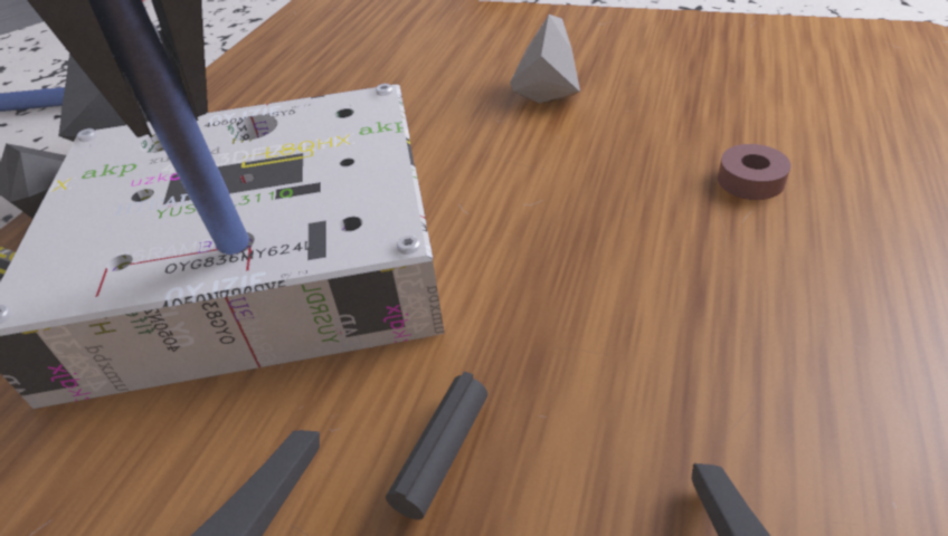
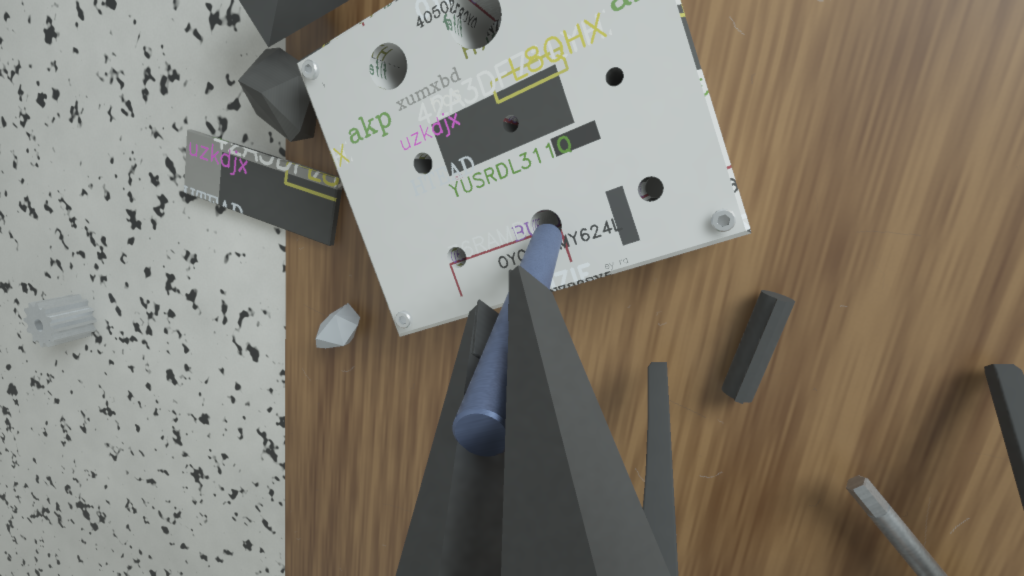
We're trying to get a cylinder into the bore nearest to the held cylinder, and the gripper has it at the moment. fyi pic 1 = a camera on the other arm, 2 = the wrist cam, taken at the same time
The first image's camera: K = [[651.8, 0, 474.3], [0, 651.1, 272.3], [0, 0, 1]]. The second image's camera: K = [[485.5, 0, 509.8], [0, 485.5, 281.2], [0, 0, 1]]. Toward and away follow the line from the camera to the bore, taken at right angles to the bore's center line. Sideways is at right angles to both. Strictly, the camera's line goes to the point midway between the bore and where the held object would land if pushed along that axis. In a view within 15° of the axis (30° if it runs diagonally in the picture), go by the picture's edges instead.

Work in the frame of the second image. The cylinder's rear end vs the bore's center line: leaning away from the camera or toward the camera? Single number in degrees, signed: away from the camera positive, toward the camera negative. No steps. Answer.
-3
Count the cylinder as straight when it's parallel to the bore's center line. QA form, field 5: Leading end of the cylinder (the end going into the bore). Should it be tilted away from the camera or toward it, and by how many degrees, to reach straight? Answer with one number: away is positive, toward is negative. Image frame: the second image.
-3°
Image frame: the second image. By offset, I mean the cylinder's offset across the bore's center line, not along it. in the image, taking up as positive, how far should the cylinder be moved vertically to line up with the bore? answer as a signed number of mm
+3 mm
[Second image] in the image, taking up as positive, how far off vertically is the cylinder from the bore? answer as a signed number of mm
-3 mm
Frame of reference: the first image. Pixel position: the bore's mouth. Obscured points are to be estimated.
(236, 243)
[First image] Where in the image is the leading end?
(232, 242)
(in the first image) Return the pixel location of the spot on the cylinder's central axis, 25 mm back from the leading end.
(202, 179)
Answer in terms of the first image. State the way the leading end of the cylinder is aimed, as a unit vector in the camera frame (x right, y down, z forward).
[-0.03, 0.54, 0.84]
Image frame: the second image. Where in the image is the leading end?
(547, 237)
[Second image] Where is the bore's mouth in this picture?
(545, 226)
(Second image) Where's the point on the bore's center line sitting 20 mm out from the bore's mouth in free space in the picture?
(524, 233)
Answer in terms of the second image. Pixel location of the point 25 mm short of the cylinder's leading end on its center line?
(535, 272)
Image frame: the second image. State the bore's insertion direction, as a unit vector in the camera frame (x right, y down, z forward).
[0.33, -0.20, 0.92]
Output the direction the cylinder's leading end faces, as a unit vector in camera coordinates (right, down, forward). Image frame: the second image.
[0.18, -0.42, 0.89]
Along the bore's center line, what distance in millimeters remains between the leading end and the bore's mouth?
3 mm
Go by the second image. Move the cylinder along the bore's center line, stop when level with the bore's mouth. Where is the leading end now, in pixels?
(550, 236)
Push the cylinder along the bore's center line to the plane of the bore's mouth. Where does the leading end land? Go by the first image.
(236, 250)
